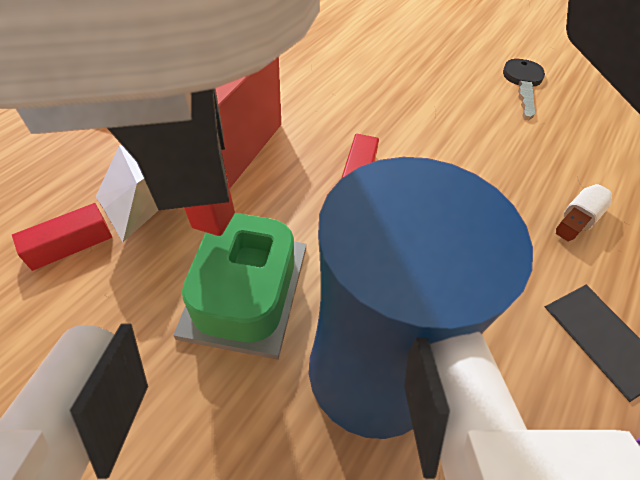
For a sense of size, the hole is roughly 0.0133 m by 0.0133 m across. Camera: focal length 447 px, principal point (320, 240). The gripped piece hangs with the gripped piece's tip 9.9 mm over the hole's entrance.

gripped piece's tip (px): (213, 219)
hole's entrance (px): (250, 248)
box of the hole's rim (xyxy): [226, 230, 273, 267]
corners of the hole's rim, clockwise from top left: (238, 230), (273, 236), (264, 267), (226, 260)
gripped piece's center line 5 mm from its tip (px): (210, 209)
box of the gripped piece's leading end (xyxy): [189, 201, 236, 237]
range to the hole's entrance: 15.8 cm
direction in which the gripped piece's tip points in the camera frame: [-0.01, 0.57, 0.82]
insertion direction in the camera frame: [-0.04, 0.60, 0.80]
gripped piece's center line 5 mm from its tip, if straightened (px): (210, 209)
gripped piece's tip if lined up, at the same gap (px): (248, 231)
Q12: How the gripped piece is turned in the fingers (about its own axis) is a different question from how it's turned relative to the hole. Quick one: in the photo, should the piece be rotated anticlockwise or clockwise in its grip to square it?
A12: It should be rotated anticlockwise in its grip.
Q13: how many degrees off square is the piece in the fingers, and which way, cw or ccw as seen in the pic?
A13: 30° cw
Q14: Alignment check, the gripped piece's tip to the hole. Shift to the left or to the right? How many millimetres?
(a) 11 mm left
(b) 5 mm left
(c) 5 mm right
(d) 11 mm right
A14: d
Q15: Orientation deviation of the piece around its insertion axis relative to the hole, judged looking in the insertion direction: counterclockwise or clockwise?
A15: clockwise
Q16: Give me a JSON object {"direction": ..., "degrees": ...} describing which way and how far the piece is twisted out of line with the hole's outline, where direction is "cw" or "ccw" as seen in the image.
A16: {"direction": "cw", "degrees": 9}
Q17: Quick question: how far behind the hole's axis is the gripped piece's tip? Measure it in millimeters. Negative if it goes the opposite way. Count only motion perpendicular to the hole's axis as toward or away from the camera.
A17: 8
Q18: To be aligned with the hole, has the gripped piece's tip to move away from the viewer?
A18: no
